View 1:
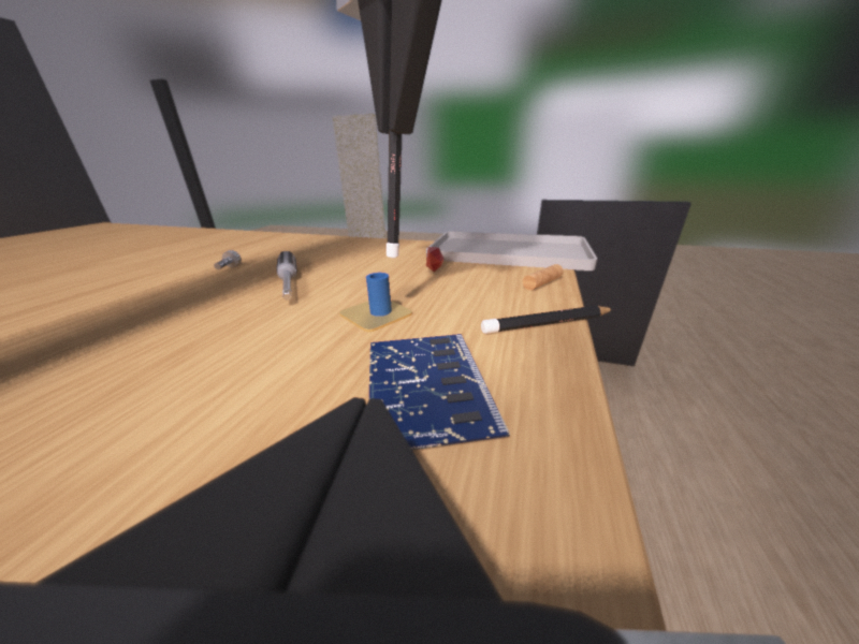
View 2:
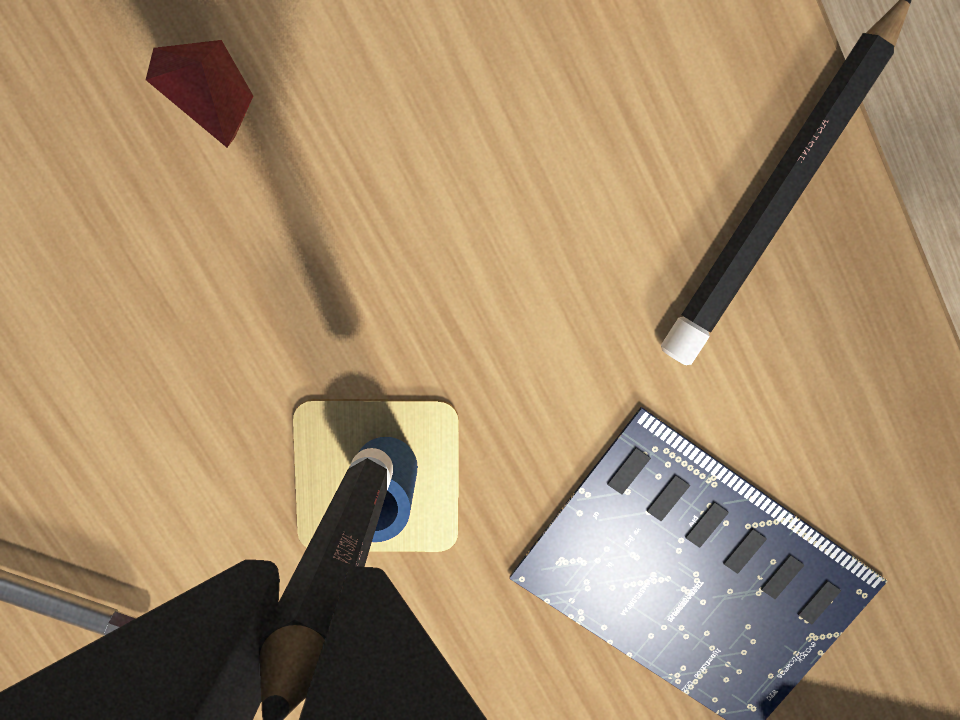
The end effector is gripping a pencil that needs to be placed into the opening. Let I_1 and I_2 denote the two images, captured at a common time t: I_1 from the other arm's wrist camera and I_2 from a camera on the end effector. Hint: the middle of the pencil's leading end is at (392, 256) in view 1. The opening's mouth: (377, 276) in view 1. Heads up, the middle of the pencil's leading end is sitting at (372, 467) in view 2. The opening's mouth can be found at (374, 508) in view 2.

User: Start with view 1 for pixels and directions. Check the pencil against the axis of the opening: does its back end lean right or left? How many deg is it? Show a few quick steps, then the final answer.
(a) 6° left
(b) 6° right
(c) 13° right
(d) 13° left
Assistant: Leading end at (392, 256)
50 mm back along its center line: (394, 186)
If it were straight, that would be at (387, 186)
The difference has a component of 7.2 px right
At about 1.43 px/mm, that's 7.2 / 1.43 = 5.0 mm
Its back end leans asin(5.0 / 50) = 6° that way, so its leading end points left
So: b

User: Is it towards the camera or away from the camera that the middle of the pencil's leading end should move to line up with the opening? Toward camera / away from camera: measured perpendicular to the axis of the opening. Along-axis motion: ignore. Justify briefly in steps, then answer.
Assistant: View 1: leading end at (392, 256), opening at (377, 276)
View 2: leading end at (372, 467), opening at (374, 508)
Let g be the gap along the axis, d the offset away from view 1's camera, and s the offset to the right in view 1
s ≈ 12.9 mm
In view 1 it looks 13.7 mm out along the axis: 0.95 g + 0.32 d - 0.01 s = 13.7
In view 2 it looks -3.0 mm across the axis (right is positive): -0.95 d + 0.32 s = -3.0
Solving: g = 12.0 mm, d = 7.5 mm
So: towards

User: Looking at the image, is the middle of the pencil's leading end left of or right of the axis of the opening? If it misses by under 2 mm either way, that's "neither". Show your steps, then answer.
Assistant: Leading end at (392, 256), opening at (377, 276)
Gap along the axis ≈ 12.1 mm
Pushed straight in, it lands at (393, 271)
Its miss has a component of 16.8 px right
Scale that way ≈ 1.3 px/mm
Offset = 16.8 / 1.3 = 12.9 mm
So: right
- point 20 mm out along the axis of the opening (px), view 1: (374, 250)
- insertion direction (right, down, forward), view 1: [0.02, 0.89, 0.47]
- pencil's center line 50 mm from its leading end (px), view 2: (343, 539)
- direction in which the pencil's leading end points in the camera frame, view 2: [-0.03, -0.11, 0.99]
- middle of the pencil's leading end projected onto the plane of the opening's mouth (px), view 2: (378, 450)
